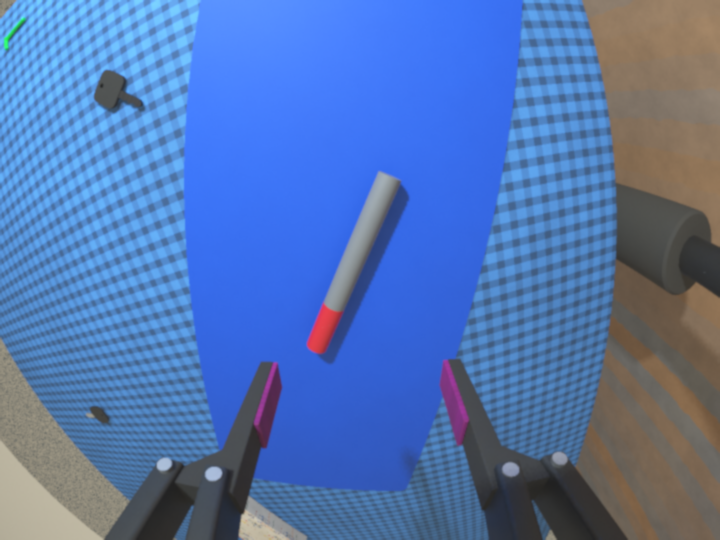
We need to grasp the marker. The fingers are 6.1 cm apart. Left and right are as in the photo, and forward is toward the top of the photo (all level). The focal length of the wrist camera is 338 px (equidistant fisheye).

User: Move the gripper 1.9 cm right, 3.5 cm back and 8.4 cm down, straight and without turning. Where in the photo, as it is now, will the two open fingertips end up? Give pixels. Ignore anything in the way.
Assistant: [340, 332] and [435, 330]

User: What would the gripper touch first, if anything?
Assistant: Nothing

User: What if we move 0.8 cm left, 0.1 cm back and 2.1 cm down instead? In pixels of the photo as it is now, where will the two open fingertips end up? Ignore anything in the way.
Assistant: [272, 344] and [413, 343]

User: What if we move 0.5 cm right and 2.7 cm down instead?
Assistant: [302, 336] and [439, 333]
